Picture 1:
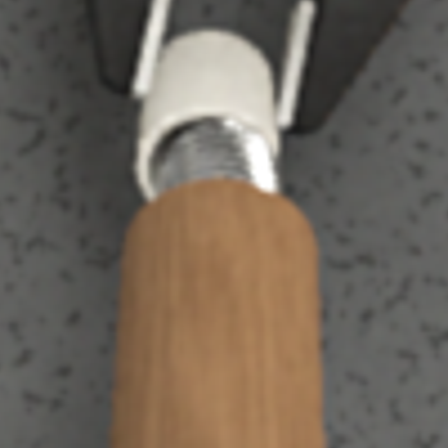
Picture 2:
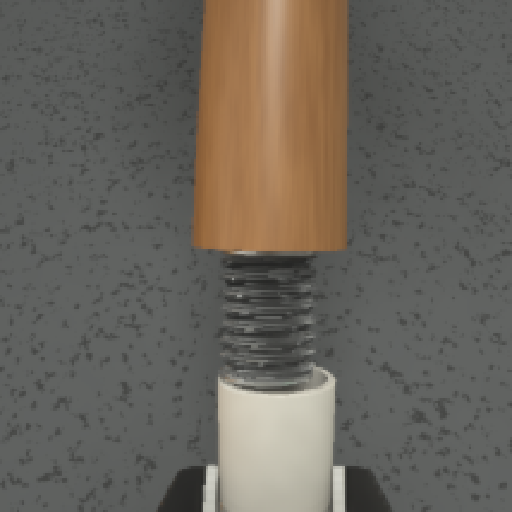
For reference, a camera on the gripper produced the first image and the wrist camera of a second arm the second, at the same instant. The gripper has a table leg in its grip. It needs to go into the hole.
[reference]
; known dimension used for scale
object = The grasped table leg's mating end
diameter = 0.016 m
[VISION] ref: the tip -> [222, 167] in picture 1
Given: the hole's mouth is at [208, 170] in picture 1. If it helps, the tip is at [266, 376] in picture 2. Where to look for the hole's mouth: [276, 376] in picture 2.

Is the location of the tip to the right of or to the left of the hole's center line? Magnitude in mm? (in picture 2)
left, 2 mm
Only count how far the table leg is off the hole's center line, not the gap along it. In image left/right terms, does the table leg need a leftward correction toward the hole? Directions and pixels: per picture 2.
No
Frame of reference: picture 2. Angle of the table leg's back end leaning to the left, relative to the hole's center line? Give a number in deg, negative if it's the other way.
0
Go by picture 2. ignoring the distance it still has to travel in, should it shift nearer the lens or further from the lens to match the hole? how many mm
further from the lens, 1 mm
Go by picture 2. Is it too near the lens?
Yes
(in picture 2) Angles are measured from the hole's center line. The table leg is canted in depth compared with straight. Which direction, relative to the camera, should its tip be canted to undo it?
Away from the camera
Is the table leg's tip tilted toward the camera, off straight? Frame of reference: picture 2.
Yes.
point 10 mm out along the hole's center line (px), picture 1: [208, 208]
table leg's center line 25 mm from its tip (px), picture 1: [219, 277]
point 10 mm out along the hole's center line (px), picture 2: [277, 317]
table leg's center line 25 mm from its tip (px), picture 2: [269, 221]
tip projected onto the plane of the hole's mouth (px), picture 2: [266, 378]
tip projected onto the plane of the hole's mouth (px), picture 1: [222, 165]
